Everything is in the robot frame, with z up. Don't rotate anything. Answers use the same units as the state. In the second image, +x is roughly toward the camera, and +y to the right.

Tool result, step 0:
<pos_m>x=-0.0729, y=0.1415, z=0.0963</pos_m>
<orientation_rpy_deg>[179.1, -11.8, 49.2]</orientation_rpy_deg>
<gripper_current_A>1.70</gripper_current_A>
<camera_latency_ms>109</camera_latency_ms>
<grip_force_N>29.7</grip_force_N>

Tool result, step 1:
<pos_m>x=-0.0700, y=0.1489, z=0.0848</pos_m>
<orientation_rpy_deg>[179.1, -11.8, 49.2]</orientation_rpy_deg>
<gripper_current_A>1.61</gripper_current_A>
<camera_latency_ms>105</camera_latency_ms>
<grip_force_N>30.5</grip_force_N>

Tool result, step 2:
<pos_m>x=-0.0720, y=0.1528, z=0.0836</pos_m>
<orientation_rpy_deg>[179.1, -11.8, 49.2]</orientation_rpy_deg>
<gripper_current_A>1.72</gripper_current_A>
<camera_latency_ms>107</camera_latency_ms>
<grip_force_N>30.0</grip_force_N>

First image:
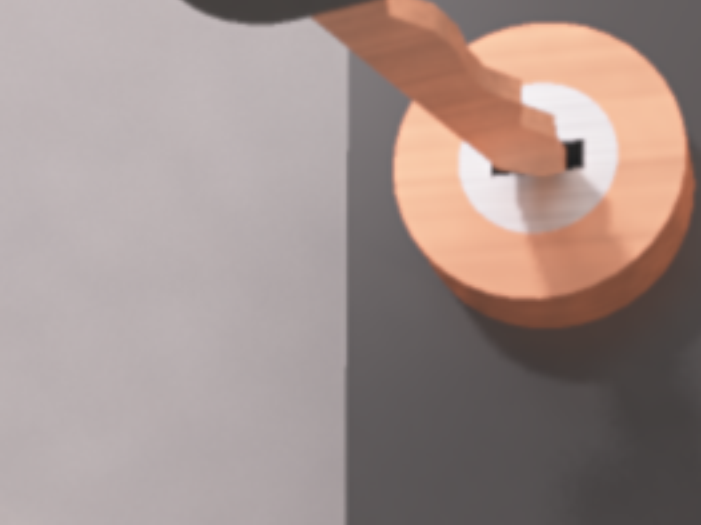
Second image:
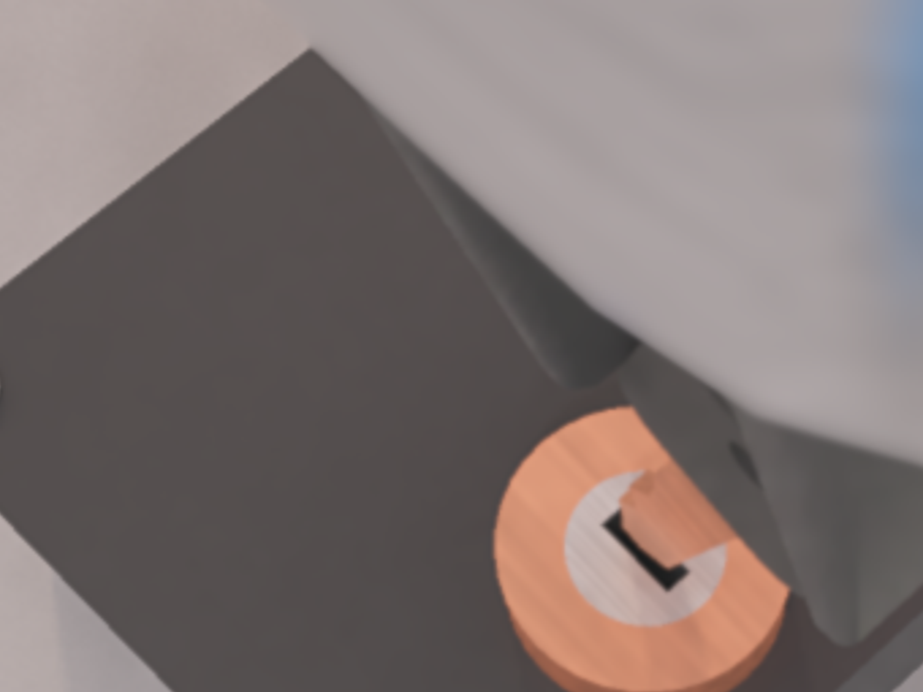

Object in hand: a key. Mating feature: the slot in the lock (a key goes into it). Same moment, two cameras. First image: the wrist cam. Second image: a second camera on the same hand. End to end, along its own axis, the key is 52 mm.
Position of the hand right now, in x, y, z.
x=-0.0720, y=0.1528, z=0.0836
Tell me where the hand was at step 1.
x=-0.0700, y=0.1489, z=0.0848
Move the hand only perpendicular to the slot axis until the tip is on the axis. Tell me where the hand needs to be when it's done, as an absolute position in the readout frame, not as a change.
x=-0.0706, y=0.1533, z=0.0836
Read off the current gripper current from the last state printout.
1.72 A
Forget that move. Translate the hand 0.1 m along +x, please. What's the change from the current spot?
x=0.1000, y=0.0000, z=0.0000
